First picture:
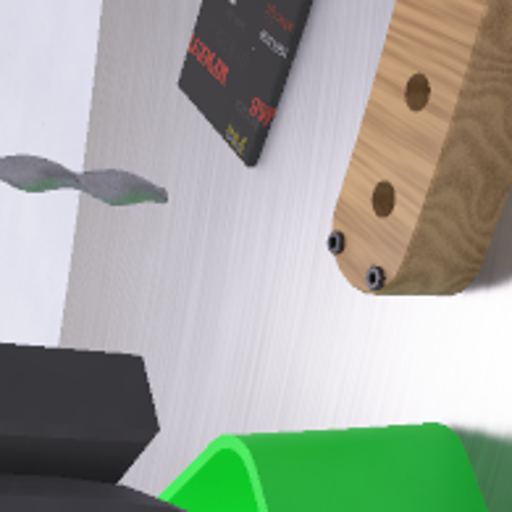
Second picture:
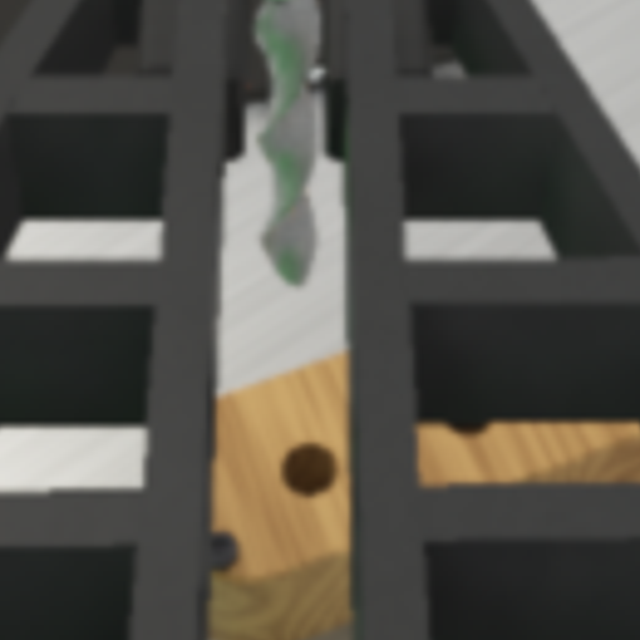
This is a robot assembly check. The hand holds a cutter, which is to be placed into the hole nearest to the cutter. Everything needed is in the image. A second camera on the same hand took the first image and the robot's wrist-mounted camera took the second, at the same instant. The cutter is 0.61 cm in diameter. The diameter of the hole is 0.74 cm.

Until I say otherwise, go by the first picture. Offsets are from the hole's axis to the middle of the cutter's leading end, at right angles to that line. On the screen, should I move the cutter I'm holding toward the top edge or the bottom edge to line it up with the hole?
top
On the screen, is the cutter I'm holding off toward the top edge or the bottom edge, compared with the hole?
bottom
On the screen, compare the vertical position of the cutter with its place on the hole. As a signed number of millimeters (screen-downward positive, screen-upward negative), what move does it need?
-2.7 mm
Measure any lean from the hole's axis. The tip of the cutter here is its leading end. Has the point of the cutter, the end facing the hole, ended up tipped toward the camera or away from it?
Toward the camera
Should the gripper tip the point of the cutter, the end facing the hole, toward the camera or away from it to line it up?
Away from it
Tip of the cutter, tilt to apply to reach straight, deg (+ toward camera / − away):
-3°
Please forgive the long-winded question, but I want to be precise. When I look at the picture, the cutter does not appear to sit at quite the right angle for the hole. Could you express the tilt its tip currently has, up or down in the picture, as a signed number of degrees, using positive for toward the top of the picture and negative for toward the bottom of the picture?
-4°
